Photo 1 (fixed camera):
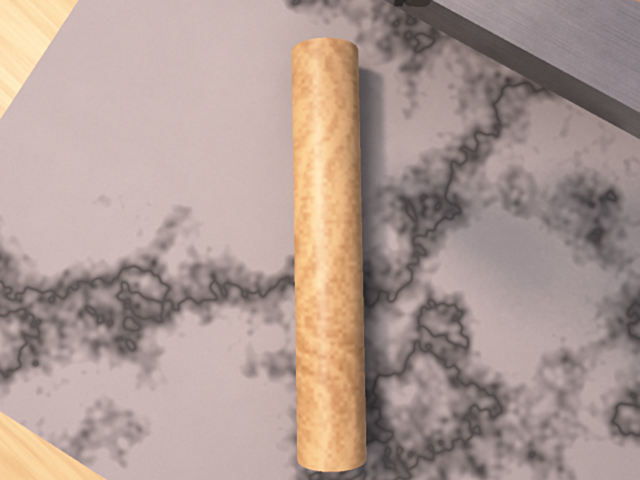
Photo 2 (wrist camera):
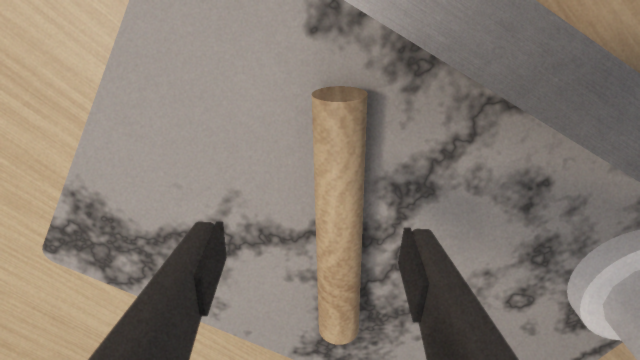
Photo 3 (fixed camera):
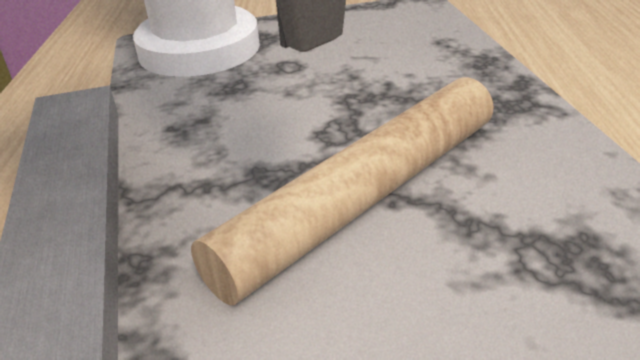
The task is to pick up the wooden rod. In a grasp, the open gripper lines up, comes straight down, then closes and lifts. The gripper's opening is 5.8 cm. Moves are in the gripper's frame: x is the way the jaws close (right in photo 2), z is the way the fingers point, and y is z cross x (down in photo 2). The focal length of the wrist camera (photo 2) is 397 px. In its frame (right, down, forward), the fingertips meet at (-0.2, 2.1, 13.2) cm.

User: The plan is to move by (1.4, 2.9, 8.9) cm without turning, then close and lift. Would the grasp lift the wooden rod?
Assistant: No.

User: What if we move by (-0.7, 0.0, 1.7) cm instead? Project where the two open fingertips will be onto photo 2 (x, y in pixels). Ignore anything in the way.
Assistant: (216, 211) and (374, 216)

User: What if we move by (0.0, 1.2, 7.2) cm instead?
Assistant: (257, 172) and (372, 176)
